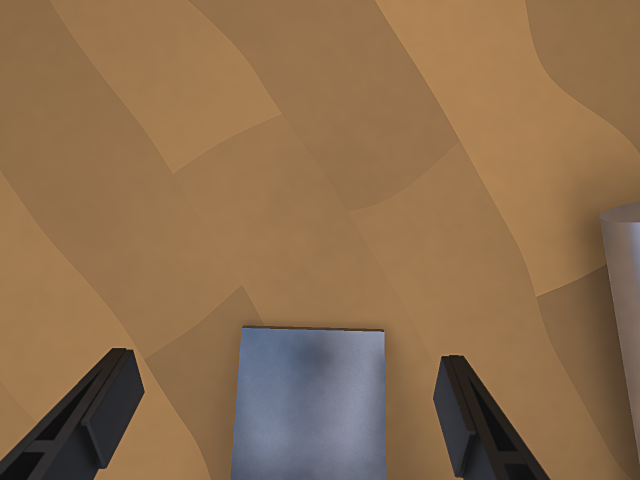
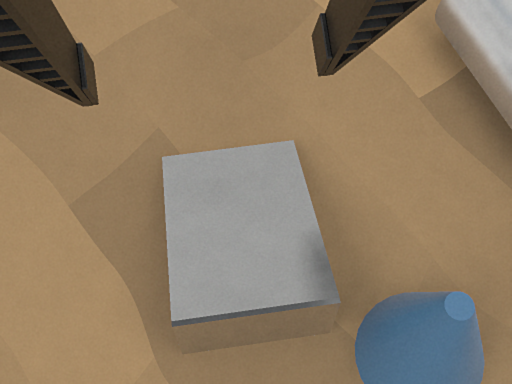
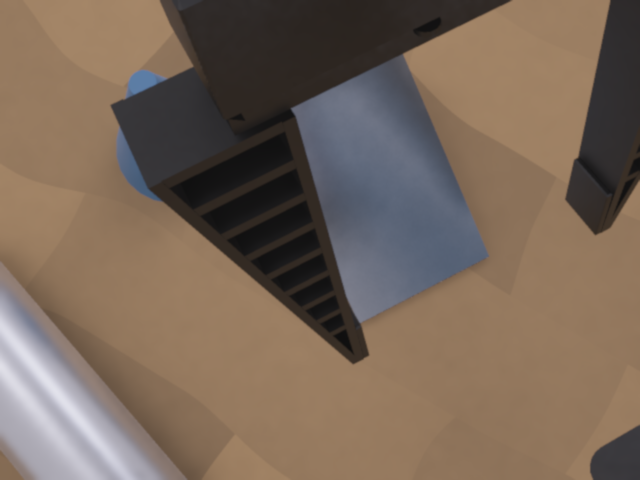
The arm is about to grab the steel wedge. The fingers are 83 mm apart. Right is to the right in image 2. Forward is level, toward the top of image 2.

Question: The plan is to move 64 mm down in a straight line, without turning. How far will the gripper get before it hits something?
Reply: About 52 mm
